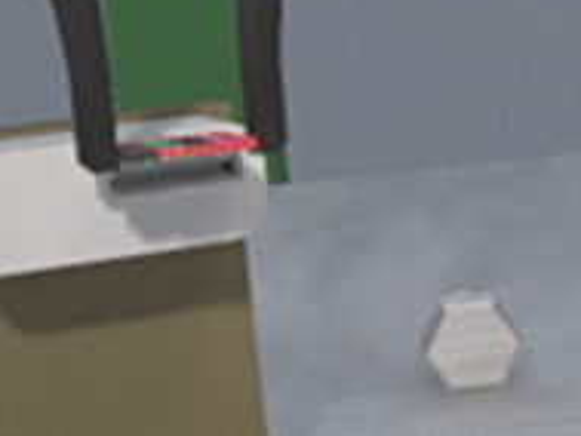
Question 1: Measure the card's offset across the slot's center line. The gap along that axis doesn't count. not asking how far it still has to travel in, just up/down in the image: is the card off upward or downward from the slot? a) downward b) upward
b
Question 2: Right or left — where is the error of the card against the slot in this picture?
Left
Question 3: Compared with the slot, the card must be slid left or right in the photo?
Right
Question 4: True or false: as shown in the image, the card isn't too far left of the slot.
False
